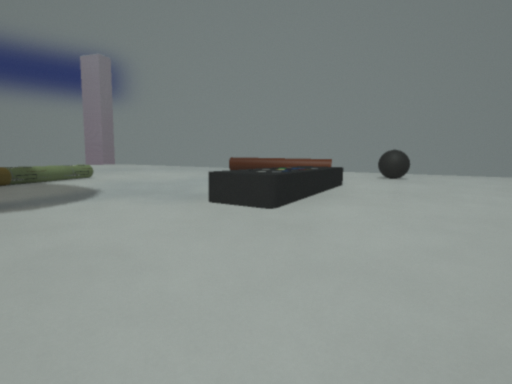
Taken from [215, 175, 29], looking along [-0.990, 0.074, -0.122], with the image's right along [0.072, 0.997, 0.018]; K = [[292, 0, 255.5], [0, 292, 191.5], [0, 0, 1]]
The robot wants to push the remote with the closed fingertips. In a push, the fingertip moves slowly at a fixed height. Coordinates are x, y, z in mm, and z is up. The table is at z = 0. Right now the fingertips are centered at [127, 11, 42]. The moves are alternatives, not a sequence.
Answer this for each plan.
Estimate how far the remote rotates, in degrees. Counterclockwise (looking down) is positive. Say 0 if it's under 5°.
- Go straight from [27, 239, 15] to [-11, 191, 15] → -26
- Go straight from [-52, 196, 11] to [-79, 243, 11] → -12
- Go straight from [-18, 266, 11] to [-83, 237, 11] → 26
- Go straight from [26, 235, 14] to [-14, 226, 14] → -10
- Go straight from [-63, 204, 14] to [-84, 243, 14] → -10
